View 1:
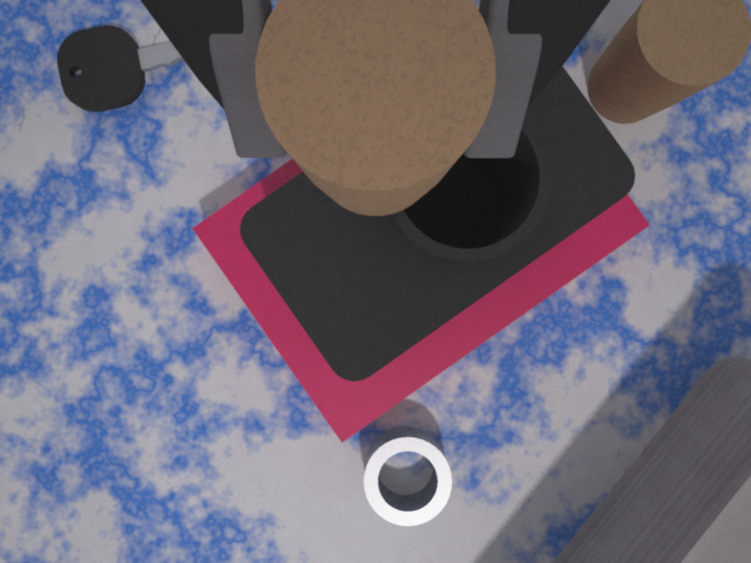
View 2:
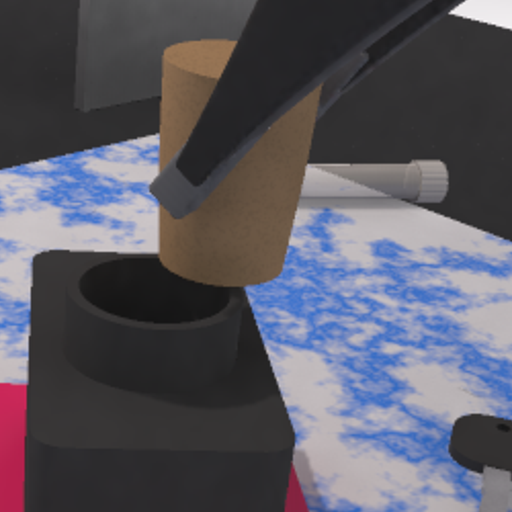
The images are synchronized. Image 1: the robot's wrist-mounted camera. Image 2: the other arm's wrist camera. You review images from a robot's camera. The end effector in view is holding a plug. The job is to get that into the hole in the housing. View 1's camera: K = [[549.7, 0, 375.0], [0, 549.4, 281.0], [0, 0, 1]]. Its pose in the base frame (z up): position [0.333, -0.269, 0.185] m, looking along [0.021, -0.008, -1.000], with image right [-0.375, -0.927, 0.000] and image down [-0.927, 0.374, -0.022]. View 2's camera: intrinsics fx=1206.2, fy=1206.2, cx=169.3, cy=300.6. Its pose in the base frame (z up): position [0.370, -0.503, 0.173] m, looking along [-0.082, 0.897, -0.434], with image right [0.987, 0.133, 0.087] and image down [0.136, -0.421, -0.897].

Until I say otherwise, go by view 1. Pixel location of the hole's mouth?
(467, 177)
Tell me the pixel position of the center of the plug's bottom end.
(375, 153)
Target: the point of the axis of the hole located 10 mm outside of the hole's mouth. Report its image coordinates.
(476, 165)
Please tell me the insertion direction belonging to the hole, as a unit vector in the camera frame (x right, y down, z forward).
[0.00, 0.02, 1.00]
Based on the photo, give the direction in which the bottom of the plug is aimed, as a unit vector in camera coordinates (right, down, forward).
[0.00, 0.02, 1.00]
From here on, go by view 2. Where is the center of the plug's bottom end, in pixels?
(220, 259)
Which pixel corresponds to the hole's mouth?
(154, 288)
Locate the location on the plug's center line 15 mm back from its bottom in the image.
(228, 190)
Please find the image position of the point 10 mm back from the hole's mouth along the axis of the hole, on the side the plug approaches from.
(159, 240)
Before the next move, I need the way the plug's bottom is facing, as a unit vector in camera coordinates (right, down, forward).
[-0.09, 0.90, 0.43]
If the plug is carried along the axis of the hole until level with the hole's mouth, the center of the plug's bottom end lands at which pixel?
(220, 264)
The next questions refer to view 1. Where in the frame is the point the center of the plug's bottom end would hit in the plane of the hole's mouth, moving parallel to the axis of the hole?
(375, 154)
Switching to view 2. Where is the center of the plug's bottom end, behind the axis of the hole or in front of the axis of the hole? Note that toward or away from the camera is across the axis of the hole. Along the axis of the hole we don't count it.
behind
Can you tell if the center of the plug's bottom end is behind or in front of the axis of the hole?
behind
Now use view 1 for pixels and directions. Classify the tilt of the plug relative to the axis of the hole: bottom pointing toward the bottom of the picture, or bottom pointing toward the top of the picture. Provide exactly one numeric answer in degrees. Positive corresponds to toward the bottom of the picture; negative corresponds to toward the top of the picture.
0
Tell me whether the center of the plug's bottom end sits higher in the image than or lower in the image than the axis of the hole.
higher
